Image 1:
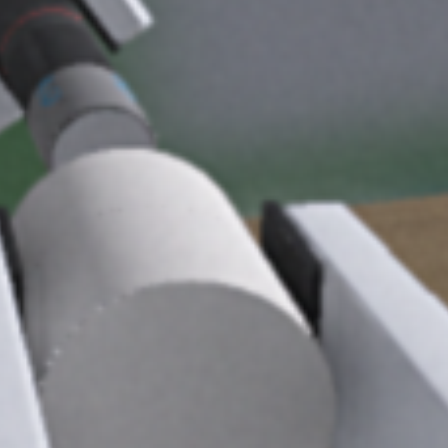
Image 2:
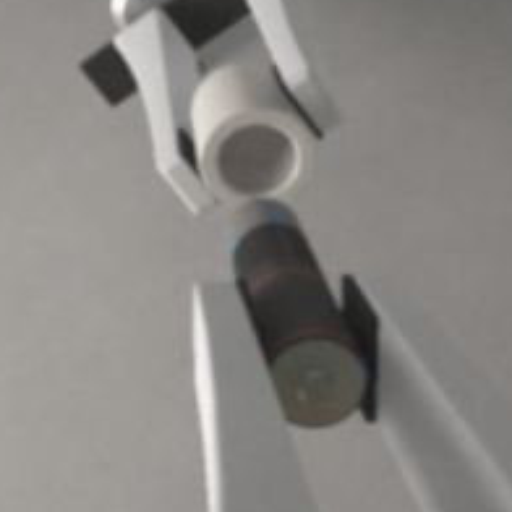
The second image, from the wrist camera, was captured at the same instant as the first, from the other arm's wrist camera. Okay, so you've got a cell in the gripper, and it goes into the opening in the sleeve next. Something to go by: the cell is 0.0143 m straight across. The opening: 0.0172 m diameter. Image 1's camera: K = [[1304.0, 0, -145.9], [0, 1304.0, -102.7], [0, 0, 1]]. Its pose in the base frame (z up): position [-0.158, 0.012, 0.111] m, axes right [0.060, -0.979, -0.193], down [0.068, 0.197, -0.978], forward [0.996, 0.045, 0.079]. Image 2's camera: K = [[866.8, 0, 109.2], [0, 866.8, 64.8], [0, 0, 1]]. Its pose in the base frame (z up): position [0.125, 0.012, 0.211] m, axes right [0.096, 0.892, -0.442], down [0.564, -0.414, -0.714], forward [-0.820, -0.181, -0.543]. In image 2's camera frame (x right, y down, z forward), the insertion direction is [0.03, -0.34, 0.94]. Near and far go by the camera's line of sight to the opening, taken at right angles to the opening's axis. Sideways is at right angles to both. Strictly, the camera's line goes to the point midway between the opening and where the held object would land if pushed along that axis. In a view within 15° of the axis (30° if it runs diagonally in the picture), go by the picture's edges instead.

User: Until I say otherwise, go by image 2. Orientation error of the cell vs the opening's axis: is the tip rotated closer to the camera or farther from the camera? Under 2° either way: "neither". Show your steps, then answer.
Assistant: If it were straight, the cell would be seen about 32° from end-on
It's seen about 25° from end-on
Its tail end leans 32 - 25 = 7° closer to the camera, so its tip points farther from the camera
Final answer: Farther
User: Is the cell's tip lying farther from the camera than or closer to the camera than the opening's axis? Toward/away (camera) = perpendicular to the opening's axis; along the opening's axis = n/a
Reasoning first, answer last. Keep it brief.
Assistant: Image 2: tip at (262, 232), opening at (257, 160)
Image 1: tip at (102, 156), opening at (121, 260)
Let g be the gap along the axis, d the offset away from image 2's camera, and s the offset to the right in image 2
s ≈ -2.9 mm
In image 2 it looks 13.2 mm out along the axis: 0.46 g + 0.89 d + 0.01 s = 13.2
In image 1 it looks 12.4 mm out along the axis: 0.49 g - 0.87 d + 0.02 s = 12.4
Solving: g = 27.0 mm, d = 0.9 mm
Final answer: Farther
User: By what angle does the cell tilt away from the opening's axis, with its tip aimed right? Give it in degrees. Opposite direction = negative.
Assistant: -2
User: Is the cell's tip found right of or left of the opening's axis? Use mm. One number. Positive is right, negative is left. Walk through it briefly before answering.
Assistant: Tip at (262, 232), opening at (257, 160)
Gap along the axis ≈ 27.1 mm
Pushed straight in, it lands at (245, 167)
Its miss has a component of 13.1 px left
Scale that way ≈ 4.59 px/mm
Offset = 13.1 / 4.59 = 2.9 mm
Final answer: -2.9
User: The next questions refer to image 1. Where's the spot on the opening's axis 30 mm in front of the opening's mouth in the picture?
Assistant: (75, 149)
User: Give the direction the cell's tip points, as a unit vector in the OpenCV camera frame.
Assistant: [0.08, 0.30, -0.95]
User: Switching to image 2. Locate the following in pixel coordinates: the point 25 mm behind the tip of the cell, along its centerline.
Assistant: (284, 294)
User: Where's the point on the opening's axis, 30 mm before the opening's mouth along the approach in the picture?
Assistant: (278, 232)
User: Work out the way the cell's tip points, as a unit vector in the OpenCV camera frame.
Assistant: [0.03, -0.22, 0.98]
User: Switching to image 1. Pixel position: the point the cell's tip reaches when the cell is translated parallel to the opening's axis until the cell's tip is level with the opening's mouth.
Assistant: (149, 258)
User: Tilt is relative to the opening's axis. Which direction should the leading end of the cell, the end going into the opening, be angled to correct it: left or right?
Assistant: left
